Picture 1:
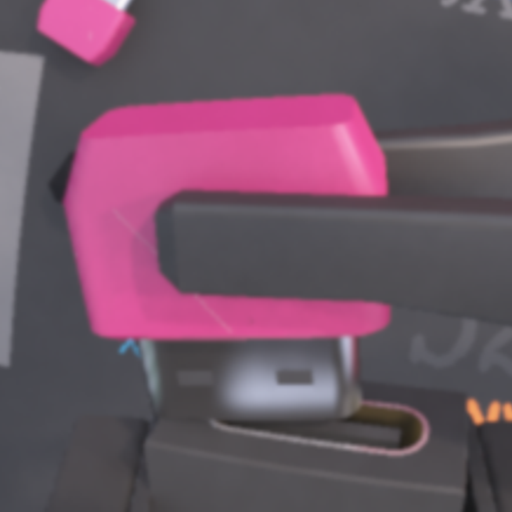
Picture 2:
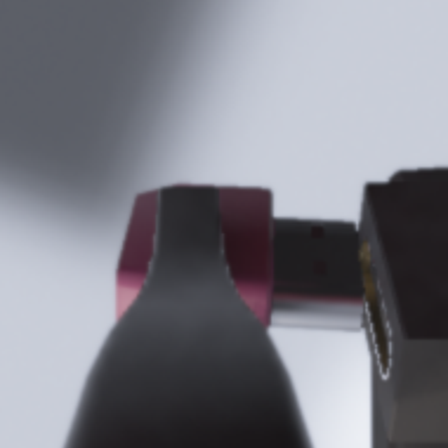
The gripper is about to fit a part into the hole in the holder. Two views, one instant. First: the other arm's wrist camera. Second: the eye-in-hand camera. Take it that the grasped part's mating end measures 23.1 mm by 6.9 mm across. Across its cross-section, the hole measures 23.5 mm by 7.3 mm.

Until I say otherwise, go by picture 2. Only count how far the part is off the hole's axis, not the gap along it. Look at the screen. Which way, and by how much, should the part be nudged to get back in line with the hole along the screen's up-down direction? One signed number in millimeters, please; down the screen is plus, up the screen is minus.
+4 mm

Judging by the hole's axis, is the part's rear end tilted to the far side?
Yes

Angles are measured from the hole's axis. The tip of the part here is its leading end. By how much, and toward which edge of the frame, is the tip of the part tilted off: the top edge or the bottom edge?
3.1° toward the bottom edge

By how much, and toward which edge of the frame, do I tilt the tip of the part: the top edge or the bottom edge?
3.1° toward the top edge

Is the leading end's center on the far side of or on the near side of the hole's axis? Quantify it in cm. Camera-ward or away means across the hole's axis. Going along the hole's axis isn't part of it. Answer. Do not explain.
0.5 cm to the far side

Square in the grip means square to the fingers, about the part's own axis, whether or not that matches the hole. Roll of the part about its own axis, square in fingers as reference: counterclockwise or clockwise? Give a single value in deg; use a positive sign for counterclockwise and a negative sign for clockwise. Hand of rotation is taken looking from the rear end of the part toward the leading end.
0.1

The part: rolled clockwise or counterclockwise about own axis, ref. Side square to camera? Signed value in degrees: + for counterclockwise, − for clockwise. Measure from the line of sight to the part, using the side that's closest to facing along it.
-29.8

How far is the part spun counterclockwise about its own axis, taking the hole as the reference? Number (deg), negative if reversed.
7.9
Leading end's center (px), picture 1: [254, 402]
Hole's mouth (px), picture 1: [315, 418]
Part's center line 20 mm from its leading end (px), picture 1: [232, 234]
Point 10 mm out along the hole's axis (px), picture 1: [317, 342]
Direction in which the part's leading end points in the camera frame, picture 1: [0.05, 0.93, 0.37]
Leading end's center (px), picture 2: [358, 273]
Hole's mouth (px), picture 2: [374, 304]
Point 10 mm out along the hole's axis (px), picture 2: [298, 303]
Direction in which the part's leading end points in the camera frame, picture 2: [1.00, 0.05, -0.06]
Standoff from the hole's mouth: 0.1 cm
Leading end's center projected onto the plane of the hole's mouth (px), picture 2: [367, 273]
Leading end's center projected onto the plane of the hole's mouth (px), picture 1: [255, 410]

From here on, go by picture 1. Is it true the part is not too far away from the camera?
No
